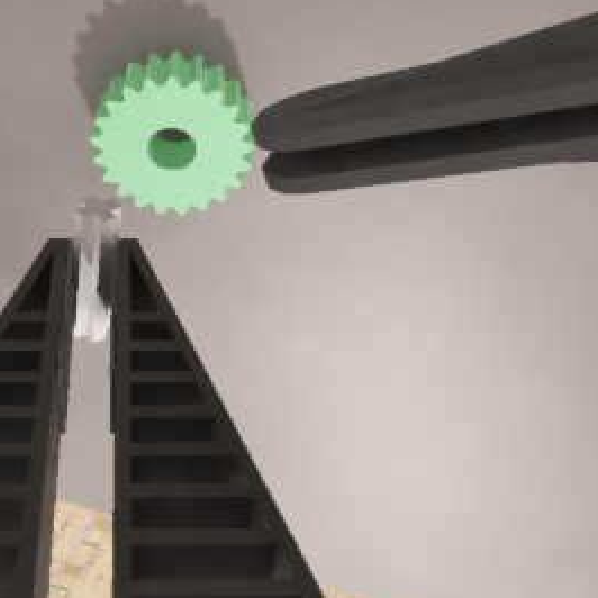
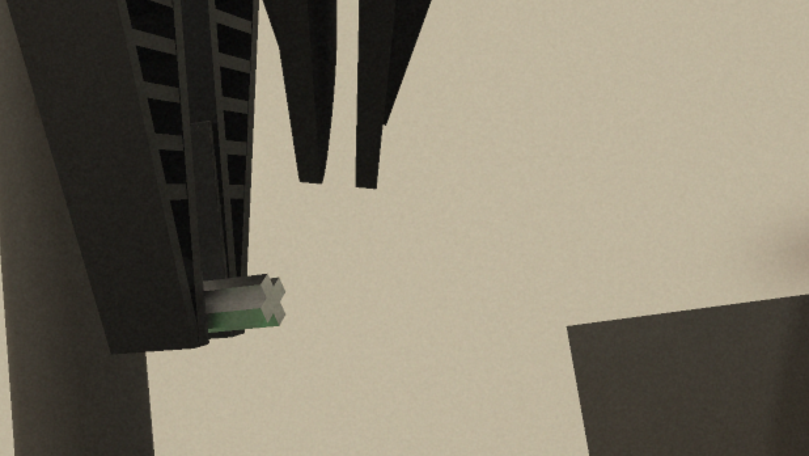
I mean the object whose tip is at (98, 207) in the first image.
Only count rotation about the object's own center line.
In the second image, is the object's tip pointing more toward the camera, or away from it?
Toward
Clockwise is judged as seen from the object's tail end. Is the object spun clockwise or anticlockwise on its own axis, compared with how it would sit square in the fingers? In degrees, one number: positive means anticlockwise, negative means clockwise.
-31
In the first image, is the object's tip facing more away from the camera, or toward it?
Toward
